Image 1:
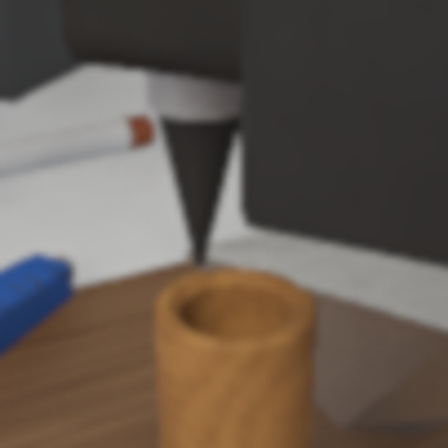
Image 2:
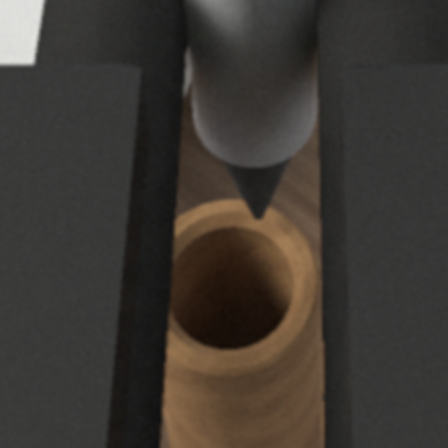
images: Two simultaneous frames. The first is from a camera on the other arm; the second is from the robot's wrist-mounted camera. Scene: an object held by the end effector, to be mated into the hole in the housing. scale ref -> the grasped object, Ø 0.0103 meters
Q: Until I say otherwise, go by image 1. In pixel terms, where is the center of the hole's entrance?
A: (236, 303)
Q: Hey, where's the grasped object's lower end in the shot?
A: (199, 264)
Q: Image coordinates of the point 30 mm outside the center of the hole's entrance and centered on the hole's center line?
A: (238, 11)
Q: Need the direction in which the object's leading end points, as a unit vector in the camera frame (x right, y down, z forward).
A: [-0.02, 0.80, 0.59]
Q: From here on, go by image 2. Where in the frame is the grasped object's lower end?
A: (258, 215)
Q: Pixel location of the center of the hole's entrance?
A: (230, 281)
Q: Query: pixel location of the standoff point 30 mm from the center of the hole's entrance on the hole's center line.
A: (209, 97)
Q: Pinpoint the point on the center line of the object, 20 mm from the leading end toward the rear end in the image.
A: (254, 94)
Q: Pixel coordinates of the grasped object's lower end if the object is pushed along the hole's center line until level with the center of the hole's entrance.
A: (259, 226)
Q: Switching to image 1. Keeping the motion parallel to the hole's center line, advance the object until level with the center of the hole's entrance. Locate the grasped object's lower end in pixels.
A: (199, 282)
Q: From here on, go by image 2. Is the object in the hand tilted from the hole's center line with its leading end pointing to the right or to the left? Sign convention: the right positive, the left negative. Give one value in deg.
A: -1
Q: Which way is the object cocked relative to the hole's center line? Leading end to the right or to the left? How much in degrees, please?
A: 1° left
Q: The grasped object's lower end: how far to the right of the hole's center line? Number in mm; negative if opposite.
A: +3.1
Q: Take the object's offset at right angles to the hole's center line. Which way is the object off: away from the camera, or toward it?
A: away
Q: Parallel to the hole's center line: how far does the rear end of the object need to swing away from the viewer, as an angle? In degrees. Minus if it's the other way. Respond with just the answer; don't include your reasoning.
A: 0
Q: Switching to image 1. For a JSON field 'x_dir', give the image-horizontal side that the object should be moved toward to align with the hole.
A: right
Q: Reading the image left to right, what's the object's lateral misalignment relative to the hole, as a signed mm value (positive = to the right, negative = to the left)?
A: -3.7 mm
